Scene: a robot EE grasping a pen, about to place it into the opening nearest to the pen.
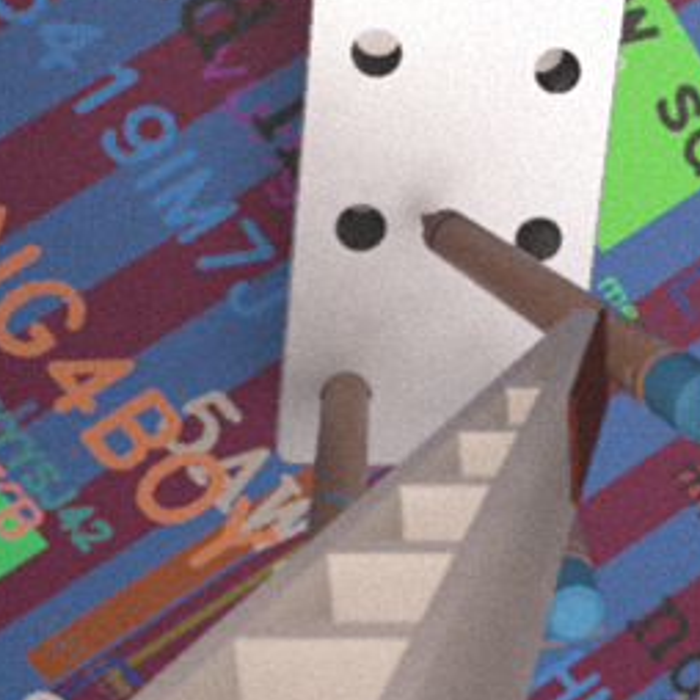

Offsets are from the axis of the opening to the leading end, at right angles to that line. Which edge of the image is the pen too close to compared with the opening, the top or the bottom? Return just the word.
top
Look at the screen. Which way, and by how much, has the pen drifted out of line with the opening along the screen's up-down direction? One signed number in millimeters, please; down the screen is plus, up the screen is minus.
-1.5 mm
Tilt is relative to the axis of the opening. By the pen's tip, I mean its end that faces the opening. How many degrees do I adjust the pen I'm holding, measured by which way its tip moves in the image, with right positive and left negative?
16°
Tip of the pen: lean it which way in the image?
Right
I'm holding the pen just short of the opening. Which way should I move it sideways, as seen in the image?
Left.
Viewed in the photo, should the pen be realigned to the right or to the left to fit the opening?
Left
